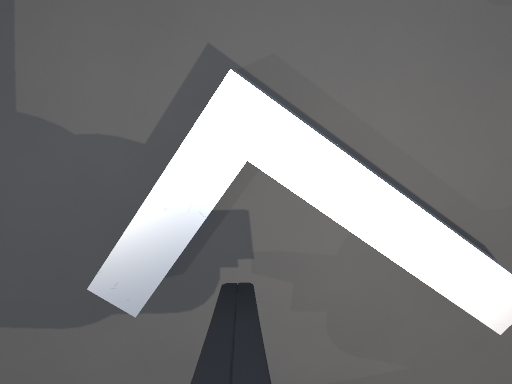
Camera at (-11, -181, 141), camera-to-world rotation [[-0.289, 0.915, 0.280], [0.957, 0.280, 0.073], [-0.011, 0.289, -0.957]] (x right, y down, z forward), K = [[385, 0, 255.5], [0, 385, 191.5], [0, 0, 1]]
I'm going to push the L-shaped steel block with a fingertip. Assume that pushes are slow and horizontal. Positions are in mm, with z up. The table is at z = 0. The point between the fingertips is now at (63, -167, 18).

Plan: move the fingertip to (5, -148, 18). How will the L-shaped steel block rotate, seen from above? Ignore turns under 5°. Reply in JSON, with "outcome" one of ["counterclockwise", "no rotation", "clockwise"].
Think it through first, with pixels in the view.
The push goes from (238, 290) to (343, 154).
In the view, it goes mostly up.
The center of mass is at (298, 207). Projected to the push's height, it's at (300, 212).
The push's line passes through the center of mass.
Pushing up, through the center of mass, slides it with almost no turn.
Answer: {"outcome": "no rotation"}

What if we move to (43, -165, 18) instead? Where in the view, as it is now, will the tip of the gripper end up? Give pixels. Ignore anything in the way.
(259, 243)
